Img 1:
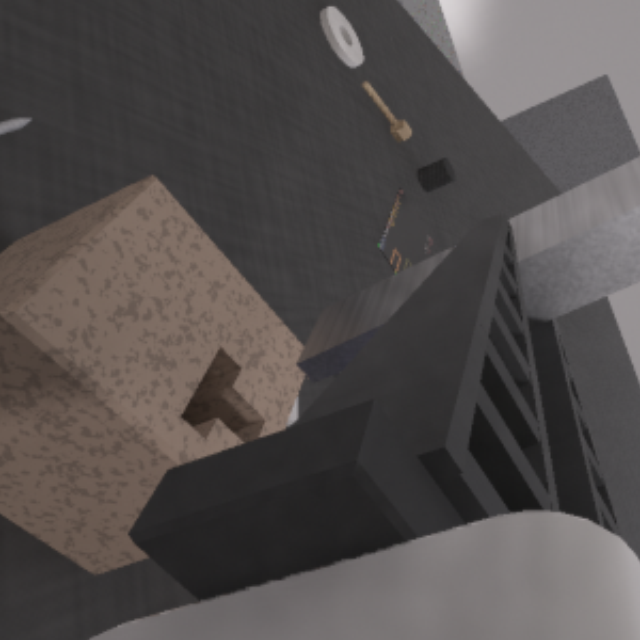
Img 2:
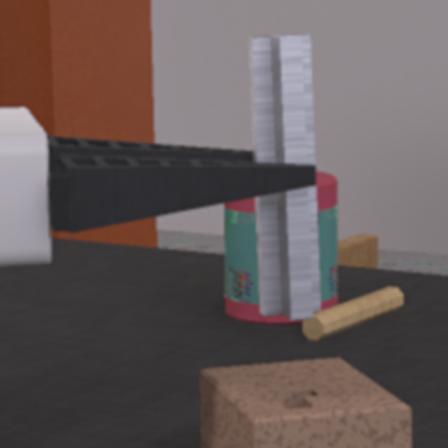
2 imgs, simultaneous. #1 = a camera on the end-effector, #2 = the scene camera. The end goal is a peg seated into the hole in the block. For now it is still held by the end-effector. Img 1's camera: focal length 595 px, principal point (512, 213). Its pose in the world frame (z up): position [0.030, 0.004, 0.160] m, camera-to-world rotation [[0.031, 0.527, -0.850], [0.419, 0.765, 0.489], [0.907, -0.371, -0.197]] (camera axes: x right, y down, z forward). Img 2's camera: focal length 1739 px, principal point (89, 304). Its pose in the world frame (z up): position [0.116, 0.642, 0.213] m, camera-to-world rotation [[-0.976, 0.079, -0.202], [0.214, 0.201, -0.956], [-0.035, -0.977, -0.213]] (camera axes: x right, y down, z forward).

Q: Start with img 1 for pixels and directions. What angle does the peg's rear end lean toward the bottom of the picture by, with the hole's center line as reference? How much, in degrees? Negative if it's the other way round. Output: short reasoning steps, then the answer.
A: Tip at (334, 364)
50 mm back along its center line: (515, 283)
If it were straight, that would be at (523, 293)
The difference has a component of 12.1 px toward the top of the picture
At about 4.51 px/mm, that's 12.1 / 4.51 = 2.7 mm
Its rear end leans asin(2.7 / 50) = 3° that way, so its tip points toward the bottom of the picture
=> -3
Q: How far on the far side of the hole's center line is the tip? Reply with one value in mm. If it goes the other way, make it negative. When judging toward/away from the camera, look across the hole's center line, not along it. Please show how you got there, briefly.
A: Img 1: tip at (334, 364), hole at (231, 408)
Img 2: tip at (295, 315), hole at (291, 399)
Let g be the gap along the axis, d the offset away from img 1's camera, and s the offset downward in img 1
s ≈ -1.1 mm
In img 1 it looks 23.6 mm out along the axis: 0.76 g + 0.65 d = 23.6
In img 2 it looks 1.6 mm across the axis (right is positive): 0.94 d - 0.33 s = 1.6
Solving: g = 29.9 mm, d = 1.3 mm
=> 1.3
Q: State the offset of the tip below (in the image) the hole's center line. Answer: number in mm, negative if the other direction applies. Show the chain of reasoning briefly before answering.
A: Tip at (334, 364), hole at (231, 408)
Gap along the axis ≈ 29.8 mm
Pushed straight in, it lands at (234, 402)
Its miss has a component of 4.3 px toward the top of the picture
Scale that way ≈ 4.04 px/mm
Offset = 4.3 / 4.04 = 1.1 mm
=> -1.1
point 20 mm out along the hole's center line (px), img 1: (298, 382)
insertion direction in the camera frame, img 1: [-0.91, 0.37, 0.20]
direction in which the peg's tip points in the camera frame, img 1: [-0.87, 0.42, 0.24]
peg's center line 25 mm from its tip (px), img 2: (292, 244)
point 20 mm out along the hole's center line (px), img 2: (290, 344)
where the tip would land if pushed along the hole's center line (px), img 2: (296, 399)
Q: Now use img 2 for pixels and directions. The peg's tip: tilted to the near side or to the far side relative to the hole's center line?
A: near side
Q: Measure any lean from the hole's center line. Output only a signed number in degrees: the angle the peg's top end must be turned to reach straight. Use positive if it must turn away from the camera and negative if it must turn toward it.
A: -4
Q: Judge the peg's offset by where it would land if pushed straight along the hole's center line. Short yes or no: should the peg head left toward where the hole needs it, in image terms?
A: Yes
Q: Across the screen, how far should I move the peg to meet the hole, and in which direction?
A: 1.6 mm to the left
